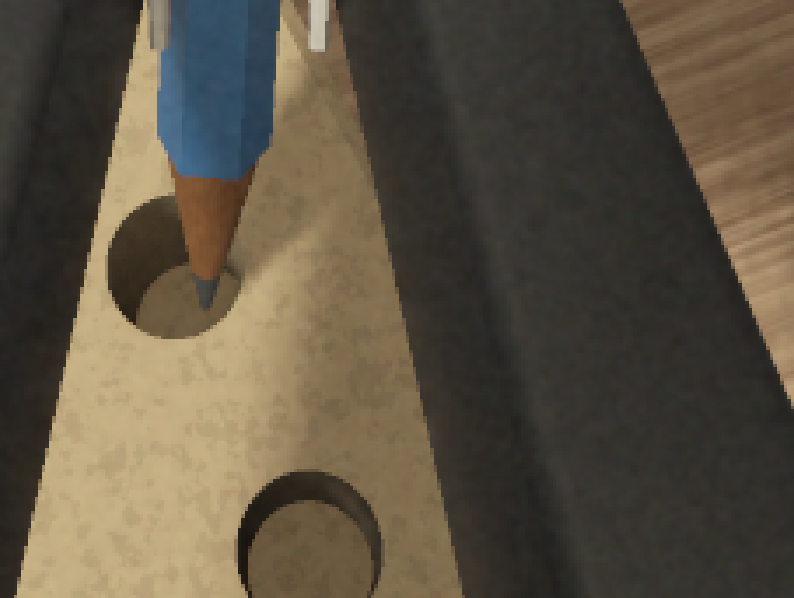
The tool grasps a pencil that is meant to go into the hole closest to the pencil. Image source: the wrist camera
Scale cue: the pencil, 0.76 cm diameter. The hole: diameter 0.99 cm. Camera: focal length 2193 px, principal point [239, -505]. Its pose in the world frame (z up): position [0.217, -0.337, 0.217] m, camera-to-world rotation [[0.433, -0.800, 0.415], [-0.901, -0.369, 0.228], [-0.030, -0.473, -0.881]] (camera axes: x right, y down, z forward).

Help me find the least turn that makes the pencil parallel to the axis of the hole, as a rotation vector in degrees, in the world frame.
[10, -31, 0]

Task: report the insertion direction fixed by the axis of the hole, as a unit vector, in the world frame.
[0.00, 0.00, -1.00]

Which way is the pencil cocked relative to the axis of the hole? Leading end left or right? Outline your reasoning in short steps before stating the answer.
Leading end at [205, 305]
20 mm back along its center line: [216, 95]
If it were straight, that would be at [191, 257]
The difference has a component of 21.2 px right
At about 15.83 px/mm, that's 21.2 / 15.83 = 1.3 mm
Its back end leans asin(1.3 / 20) = 4° that way, so its leading end points left
Final answer: left

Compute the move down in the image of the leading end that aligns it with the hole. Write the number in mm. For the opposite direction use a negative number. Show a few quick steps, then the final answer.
Leading end at [205, 305], hole at [175, 265]
Gap along the axis ≈ 2.5 mm
Pushed straight in, it lands at [207, 311]
Its miss has a component of 45.5 px down in the image
Scale that way ≈ 14.86 px/mm
Offset = 45.5 / 14.86 = 3.1 mm
Final answer: -3.1

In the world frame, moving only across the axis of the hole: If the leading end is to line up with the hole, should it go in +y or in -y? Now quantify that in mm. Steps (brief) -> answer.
Move right ≈ -2.3 mm, along [0.43, -0.90, 0.00]
Move down in the image ≈ -3.1 mm, along [-0.90, -0.43, 0.00]
y: -2.3 × -0.9 + -3.1 × -0.43 = 3.4 mm
Final answer: +y, 3.4 mm

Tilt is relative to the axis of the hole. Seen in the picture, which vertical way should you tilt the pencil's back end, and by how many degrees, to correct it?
Down, 32°

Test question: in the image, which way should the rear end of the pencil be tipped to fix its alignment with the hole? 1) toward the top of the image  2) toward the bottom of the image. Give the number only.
2

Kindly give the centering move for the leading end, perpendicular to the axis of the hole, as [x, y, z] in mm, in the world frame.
[1.8, 3.4, 0.0]
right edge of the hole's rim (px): [244, 265]
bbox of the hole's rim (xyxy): [106, 194, 244, 339]
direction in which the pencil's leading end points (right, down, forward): [-0.04, 0.87, 0.50]
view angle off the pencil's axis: 40°
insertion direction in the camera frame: [0.03, 0.47, 0.88]
